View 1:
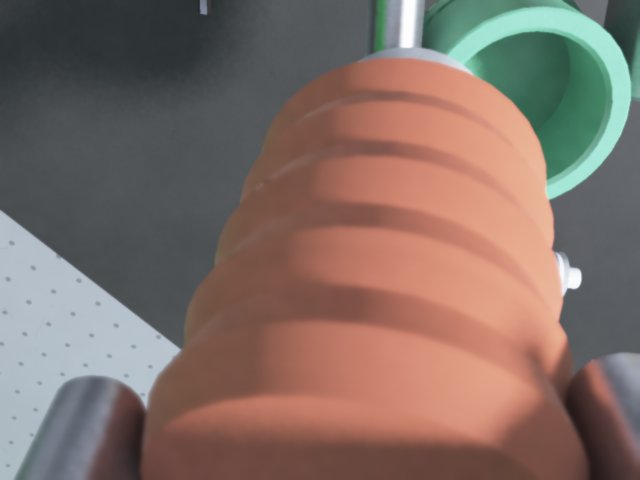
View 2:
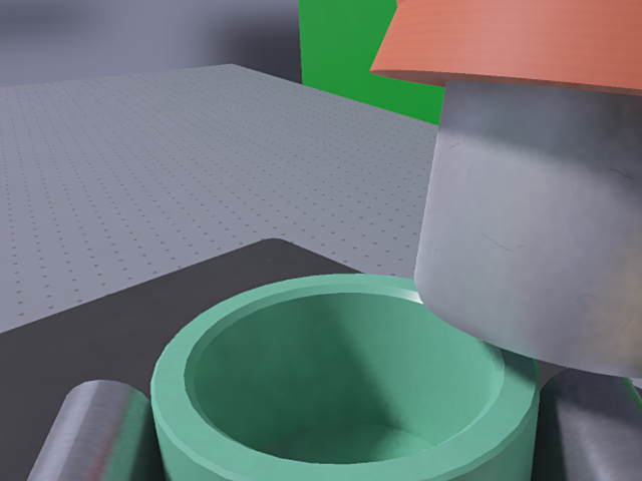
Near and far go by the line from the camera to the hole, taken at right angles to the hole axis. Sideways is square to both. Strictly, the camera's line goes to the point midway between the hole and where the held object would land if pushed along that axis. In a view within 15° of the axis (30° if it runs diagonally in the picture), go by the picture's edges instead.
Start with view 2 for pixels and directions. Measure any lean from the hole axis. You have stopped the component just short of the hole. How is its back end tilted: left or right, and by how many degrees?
Right, 8°
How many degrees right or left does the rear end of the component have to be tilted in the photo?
8° left.
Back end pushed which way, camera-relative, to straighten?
Toward the camera.
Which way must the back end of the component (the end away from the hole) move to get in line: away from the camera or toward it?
Toward it
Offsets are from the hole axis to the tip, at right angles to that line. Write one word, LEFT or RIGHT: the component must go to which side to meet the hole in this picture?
LEFT
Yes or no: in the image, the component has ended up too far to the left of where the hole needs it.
No
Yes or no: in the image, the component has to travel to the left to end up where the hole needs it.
Yes
